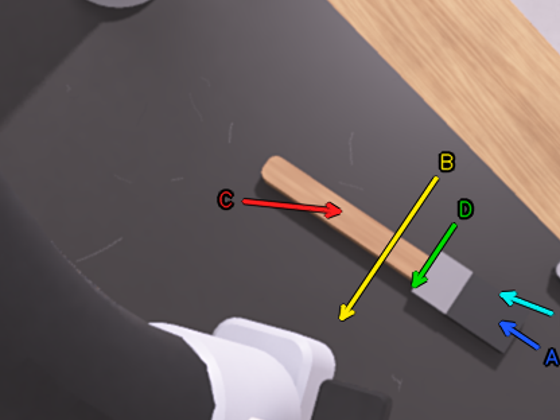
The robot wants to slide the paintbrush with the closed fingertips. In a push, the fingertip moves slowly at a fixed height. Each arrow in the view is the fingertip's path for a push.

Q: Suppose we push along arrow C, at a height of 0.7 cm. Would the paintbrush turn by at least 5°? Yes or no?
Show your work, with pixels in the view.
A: The push goes from (244, 201) to (338, 211).
In the view, it goes mostly right.
The center of mass is at (407, 259).
The push's line passes above the center of mass.
Pushing right, above the center of mass, turns it clockwise.
Answer: Yes
